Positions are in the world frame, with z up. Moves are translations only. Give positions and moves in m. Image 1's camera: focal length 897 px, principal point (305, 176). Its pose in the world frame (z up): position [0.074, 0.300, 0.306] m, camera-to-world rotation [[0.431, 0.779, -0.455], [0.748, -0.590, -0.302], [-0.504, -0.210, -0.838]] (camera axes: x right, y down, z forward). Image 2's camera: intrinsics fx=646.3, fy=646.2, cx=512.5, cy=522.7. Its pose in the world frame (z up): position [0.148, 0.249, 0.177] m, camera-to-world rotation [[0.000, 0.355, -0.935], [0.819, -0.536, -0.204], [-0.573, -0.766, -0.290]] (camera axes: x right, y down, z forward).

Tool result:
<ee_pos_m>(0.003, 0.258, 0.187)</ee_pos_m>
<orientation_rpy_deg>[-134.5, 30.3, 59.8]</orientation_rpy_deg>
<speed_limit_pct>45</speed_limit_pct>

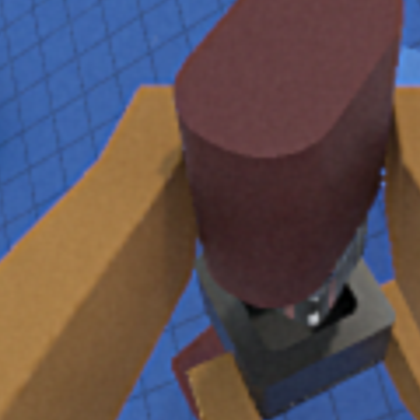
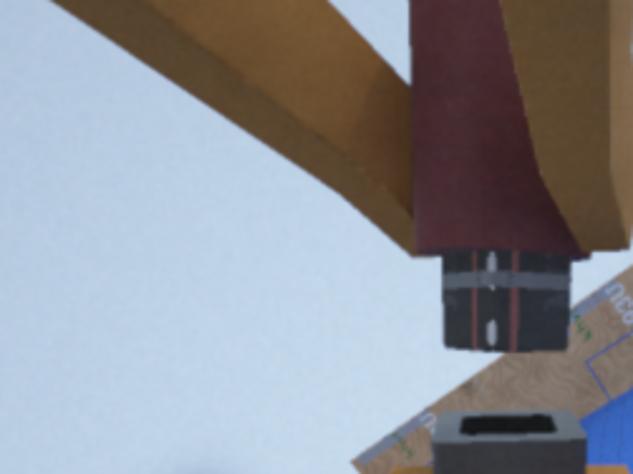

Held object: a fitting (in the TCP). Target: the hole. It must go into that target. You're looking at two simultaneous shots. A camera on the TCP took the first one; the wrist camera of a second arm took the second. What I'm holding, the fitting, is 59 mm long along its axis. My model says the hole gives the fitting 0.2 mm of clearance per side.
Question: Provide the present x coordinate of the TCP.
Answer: 0.003
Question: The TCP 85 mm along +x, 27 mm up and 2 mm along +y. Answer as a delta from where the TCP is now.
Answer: (0.085, 0.002, 0.027)
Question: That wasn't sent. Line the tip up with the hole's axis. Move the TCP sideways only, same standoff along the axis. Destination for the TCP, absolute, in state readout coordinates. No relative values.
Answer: (0.001, 0.258, 0.187)
